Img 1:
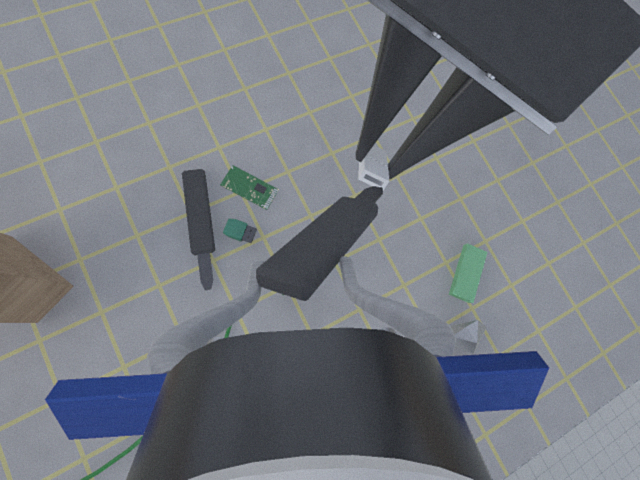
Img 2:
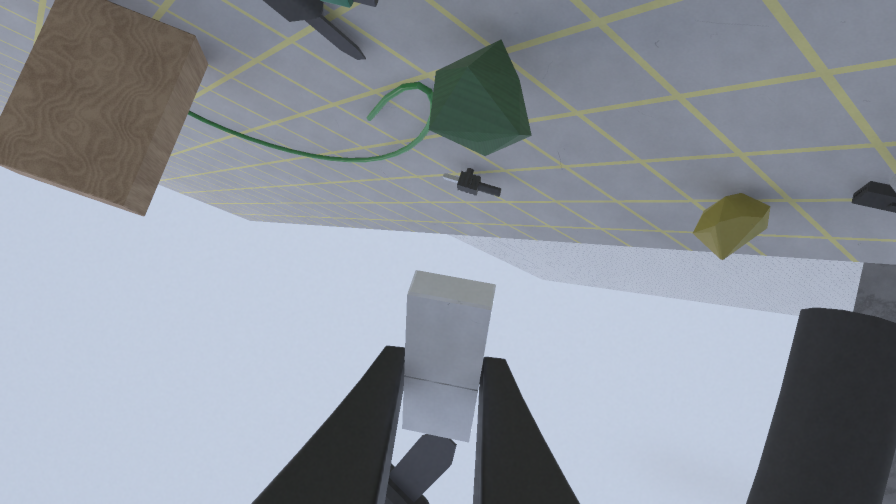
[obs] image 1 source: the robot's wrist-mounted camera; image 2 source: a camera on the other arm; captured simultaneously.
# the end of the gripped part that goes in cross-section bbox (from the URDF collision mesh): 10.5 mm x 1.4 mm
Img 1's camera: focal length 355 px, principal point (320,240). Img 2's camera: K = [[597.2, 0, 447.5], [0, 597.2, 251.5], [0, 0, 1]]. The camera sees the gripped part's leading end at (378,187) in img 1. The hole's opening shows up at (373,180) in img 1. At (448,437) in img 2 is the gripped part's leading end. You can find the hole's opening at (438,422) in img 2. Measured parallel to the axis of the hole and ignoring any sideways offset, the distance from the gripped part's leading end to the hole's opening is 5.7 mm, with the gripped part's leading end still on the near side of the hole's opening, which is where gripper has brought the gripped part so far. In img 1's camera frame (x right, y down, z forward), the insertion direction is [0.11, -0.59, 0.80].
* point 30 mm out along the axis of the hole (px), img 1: (374,206)
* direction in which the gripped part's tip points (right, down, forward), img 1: [0.42, -0.41, 0.81]
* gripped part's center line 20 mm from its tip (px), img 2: (417,470)
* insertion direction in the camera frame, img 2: [0.07, -0.76, -0.65]
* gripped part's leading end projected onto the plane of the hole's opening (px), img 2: (449,424)
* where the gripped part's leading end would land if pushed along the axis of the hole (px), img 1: (377,182)

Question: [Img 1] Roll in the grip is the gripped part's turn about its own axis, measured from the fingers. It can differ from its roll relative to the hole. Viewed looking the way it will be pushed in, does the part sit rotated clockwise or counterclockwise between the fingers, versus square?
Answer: clockwise

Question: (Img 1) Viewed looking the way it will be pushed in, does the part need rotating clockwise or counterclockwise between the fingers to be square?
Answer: counterclockwise

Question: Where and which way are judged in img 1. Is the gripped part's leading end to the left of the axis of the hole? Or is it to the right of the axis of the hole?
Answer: right

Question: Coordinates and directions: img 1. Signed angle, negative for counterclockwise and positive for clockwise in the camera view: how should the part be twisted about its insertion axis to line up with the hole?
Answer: 25°

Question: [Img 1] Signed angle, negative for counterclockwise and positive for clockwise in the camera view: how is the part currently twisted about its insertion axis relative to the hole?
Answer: -25°

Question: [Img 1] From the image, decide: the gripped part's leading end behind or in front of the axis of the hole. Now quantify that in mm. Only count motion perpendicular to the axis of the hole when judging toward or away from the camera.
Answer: behind, 1.6 mm

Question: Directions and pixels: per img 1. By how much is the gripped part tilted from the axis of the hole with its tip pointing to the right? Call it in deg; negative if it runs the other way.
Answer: 18

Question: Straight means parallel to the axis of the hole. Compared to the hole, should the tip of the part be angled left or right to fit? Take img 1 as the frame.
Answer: Left.

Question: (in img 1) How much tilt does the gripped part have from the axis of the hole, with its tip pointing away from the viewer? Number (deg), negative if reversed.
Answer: 11

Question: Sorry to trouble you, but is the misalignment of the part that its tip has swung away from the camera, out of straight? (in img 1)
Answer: Yes
